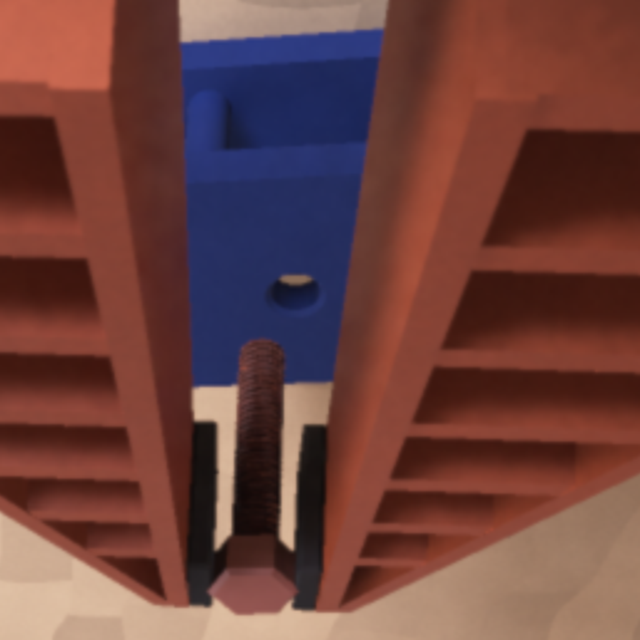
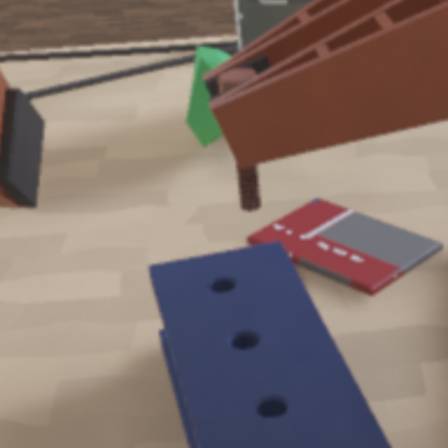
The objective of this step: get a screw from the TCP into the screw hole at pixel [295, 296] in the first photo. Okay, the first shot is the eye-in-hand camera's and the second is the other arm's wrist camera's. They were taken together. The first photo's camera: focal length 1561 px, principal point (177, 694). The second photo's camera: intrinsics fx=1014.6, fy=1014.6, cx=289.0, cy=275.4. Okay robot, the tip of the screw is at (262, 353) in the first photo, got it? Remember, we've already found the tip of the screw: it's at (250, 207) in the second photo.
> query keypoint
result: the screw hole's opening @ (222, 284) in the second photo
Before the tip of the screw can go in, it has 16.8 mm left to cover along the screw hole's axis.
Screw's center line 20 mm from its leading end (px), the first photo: (256, 503)
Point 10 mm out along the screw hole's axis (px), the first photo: (293, 360)
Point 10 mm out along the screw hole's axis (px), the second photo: (218, 246)
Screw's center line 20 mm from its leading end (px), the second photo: (242, 124)
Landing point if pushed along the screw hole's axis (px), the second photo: (256, 271)
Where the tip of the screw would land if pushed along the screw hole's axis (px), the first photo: (266, 240)
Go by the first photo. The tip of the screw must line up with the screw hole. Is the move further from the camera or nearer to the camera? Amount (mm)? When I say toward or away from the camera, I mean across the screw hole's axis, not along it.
9 mm further
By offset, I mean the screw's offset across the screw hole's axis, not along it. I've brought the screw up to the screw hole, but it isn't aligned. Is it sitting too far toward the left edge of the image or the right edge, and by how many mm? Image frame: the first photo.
The left edge, 3 mm
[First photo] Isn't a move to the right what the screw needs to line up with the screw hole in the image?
Yes
